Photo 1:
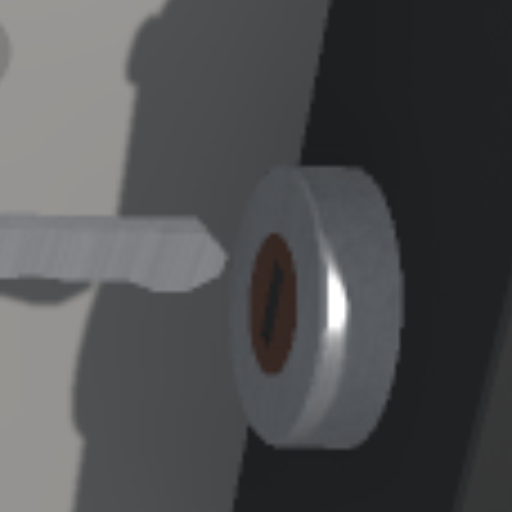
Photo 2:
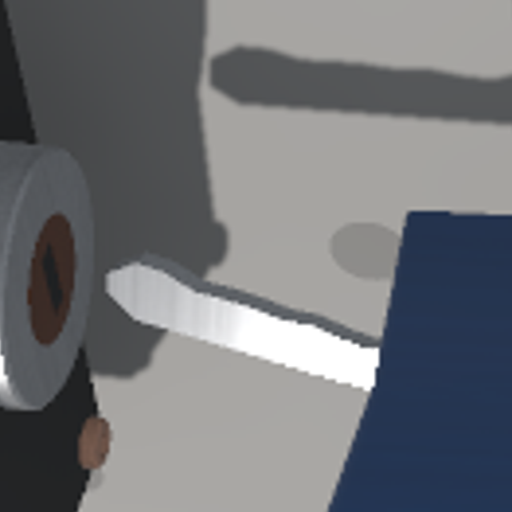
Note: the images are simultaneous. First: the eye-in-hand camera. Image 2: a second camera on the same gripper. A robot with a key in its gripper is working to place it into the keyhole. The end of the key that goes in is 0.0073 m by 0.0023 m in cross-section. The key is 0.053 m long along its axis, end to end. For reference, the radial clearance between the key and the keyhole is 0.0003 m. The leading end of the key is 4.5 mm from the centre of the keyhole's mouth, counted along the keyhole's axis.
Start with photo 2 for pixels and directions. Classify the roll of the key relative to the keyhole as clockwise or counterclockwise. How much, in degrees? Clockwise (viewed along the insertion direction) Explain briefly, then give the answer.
Across its tip, its midline runs from (112, 285) to (112, 267)
Matched to the keyhole, that would run from (113, 284) to (111, 269)
So it's rolled about 12° clockwise
Answer: Clockwise, 12 degrees
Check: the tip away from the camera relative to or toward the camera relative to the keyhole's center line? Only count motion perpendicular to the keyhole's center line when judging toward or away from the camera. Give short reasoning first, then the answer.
Photo 2: tip at (112, 276), keyhole at (52, 279)
Photo 1: tip at (219, 258), keyhole at (272, 304)
Let g be the gap along the axis, d the offset away from photo 2's camera, and s the offset downward in photo 2
s ≈ -1.0 mm
In photo 2 it looks 5.7 mm out along the axis: 0.95 g + 0.32 d = 5.7
In photo 1 it looks -4.2 mm across the axis (down is positive): -0.95 d - 0.3 s = -4.2
Solving: g = 4.4 mm, d = 4.7 mm
Answer: Away
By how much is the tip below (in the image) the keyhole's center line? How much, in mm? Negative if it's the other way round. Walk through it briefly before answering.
Tip at (112, 276), keyhole at (52, 279)
Gap along the axis ≈ 4.5 mm
Pushed straight in, it lands at (68, 271)
Its miss has a component of 9.6 px up in the image
Scale that way ≈ 9.92 px/mm
Offset = 9.6 / 9.92 = 1.0 mm
Answer: -1.0
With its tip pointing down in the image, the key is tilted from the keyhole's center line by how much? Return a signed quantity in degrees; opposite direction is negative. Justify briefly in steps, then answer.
Tip at (112, 276)
20 mm back along its center line: (296, 331)
If it were straight, that would be at (306, 297)
The difference has a component of 34.3 px down in the image
At about 9.8 px/mm, that's 34.3 / 9.8 = 3.5 mm
Its rear end leans asin(3.5 / 20) = 10° that way, so its tip points up in the image
Answer: -10
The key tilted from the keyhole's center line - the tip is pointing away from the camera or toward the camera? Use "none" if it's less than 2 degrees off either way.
Away
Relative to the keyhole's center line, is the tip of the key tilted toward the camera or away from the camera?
Away
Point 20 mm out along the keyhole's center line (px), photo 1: (61, 296)
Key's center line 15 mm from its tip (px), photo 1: (72, 255)
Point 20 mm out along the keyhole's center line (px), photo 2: (253, 301)
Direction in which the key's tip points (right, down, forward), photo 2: [-0.96, -0.28, 0.07]
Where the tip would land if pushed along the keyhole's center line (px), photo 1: (265, 260)
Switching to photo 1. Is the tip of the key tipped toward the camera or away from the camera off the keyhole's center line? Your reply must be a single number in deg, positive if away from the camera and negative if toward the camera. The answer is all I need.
11
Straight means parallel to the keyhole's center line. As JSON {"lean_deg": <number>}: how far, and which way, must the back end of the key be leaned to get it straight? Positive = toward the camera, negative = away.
{"lean_deg": -11}
